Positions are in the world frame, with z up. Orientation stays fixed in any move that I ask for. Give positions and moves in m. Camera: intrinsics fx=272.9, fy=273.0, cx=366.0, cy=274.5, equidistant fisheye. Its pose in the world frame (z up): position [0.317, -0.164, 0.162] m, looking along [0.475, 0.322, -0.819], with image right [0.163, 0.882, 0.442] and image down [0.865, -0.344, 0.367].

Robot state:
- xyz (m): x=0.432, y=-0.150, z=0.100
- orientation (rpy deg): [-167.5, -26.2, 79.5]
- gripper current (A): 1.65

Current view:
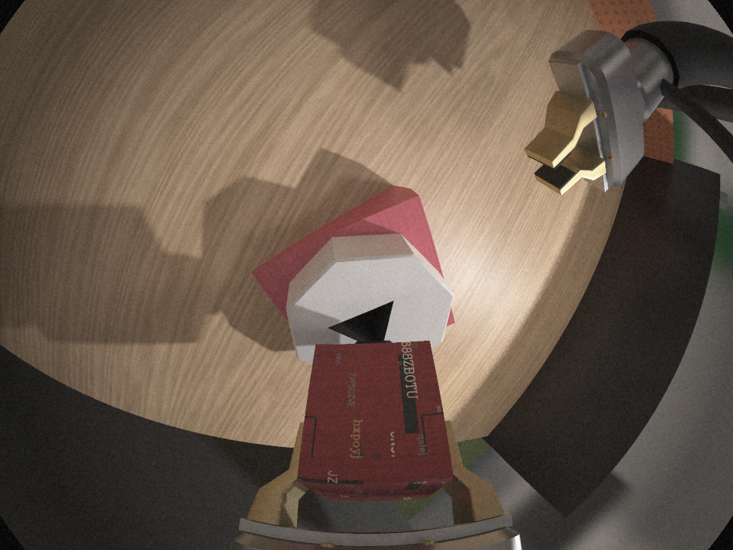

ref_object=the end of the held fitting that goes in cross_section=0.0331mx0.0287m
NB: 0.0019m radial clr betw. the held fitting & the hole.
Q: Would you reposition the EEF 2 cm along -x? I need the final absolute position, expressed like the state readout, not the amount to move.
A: x=0.412, y=-0.150, z=0.100
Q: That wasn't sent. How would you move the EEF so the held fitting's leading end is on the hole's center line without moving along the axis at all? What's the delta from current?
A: x=-0.007, y=-0.001, z=0.000
